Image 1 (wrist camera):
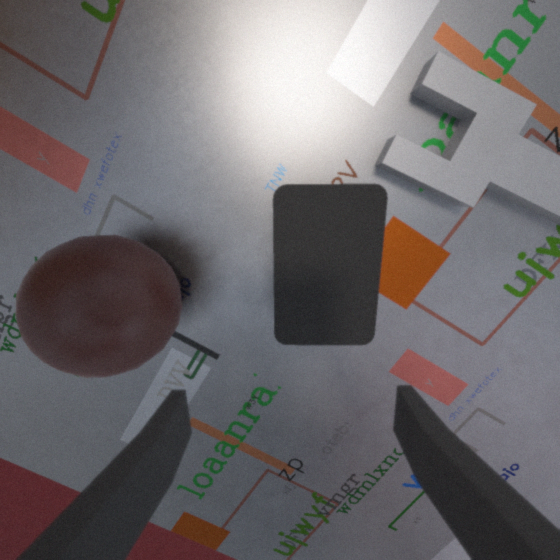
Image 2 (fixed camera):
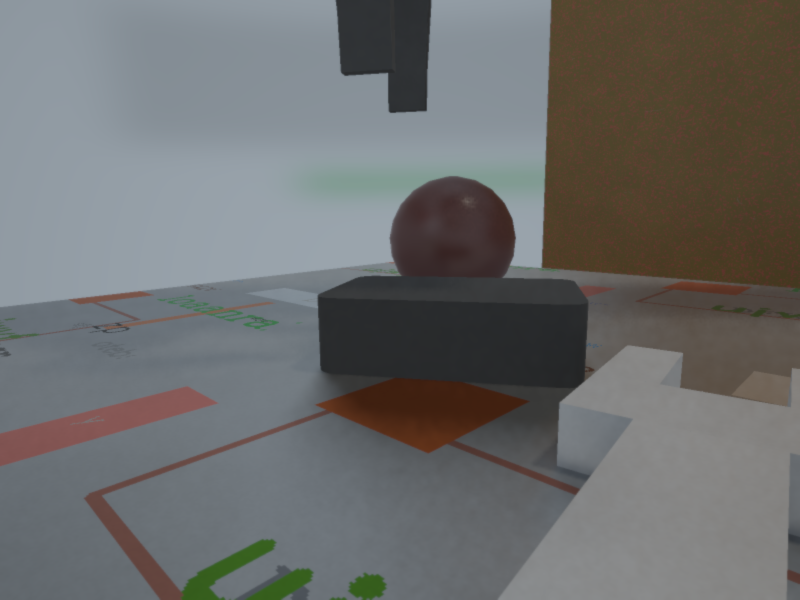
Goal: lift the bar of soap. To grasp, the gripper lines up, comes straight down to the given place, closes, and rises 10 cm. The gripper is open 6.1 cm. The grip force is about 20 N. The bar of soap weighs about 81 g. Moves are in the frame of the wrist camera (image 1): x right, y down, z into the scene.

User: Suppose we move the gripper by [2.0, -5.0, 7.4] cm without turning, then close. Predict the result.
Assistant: It's held firmly, and lifts cleanly.
